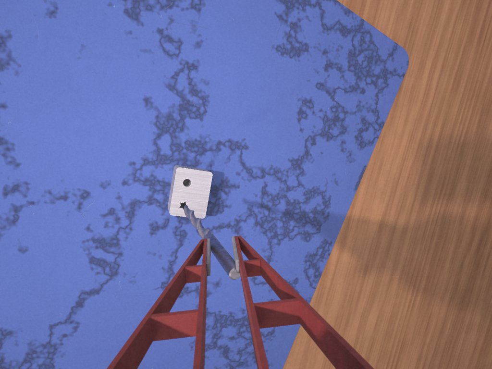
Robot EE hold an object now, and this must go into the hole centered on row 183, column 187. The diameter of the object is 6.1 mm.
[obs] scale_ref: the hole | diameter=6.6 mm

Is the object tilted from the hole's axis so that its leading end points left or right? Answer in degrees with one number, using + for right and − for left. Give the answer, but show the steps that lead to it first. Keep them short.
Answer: Leading end at [186, 209]
50 mm back along its center line: [211, 242]
If it were straight, that would be at [199, 232]
The difference has a component of 12.4 px right
At about 1.94 px/mm, that's 12.4 / 1.94 = 6.4 mm
Its rear end leans asin(6.4 / 50) = 7° that way, so its leading end points left
Final answer: -7
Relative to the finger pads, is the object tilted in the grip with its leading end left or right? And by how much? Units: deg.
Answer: 19 degrees left
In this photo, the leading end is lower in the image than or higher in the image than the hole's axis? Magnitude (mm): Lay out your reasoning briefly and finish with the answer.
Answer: Leading end at [186, 209], hole at [187, 183]
Gap along the axis ≈ 61.8 mm
Pushed straight in, it lands at [177, 192]
Its miss has a component of 8.6 px down in the image
Scale that way ≈ 1.15 px/mm
Offset = 8.6 / 1.15 = 7.5 mm
Final answer: 7.5 mm lower
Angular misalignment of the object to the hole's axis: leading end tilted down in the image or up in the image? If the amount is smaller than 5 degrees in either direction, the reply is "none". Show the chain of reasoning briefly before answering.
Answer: Leading end at [186, 209]
50 mm back along its center line: [211, 242]
If it were straight, that would be at [199, 232]
The difference has a component of 11.9 px down in the image
At about 1.87 px/mm, that's 11.9 / 1.87 = 6.4 mm
Its rear end leans asin(6.4 / 50) = 7° that way, so its leading end points up in the image
Final answer: Up
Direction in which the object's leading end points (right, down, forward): [-0.42, -0.27, 0.87]
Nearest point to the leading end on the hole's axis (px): [199, 197]
